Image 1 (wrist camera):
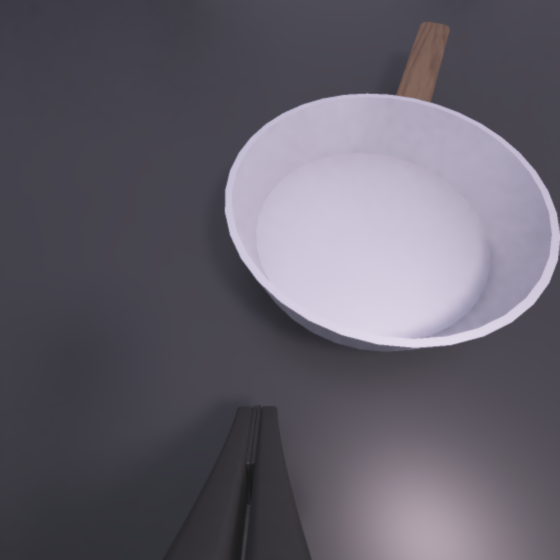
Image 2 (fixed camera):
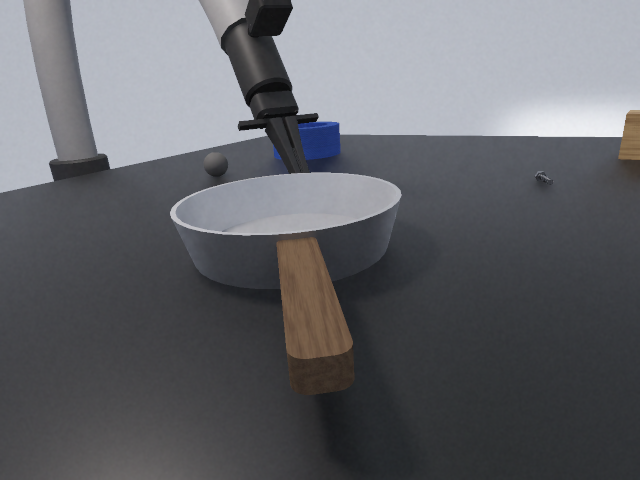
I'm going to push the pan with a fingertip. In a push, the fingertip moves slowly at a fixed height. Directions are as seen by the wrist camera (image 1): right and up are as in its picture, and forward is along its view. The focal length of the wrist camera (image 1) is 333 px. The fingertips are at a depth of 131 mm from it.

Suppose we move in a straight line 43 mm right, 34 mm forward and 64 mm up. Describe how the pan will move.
It slides along with almost no turn.

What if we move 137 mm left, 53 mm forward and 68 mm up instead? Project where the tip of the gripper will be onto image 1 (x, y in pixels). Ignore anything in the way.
[16, 258]
